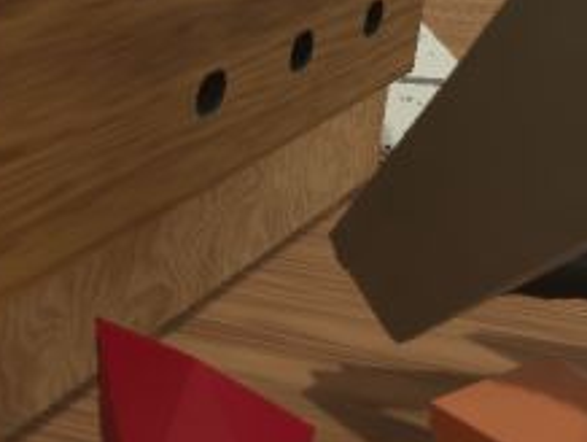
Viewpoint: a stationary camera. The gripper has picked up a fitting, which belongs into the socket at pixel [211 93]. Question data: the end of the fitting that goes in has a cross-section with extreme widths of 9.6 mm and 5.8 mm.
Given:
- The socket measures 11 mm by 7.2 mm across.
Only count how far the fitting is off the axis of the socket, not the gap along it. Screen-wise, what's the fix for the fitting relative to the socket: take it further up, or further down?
Take it further up on the screen.

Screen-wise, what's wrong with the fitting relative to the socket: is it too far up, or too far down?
It's too far down on the screen.

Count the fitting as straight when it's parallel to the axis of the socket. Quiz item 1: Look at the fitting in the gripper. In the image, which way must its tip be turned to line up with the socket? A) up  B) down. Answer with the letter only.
A

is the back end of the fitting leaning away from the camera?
yes

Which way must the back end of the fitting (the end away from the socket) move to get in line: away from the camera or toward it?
Toward it

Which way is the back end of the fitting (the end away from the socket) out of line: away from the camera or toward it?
Away from the camera
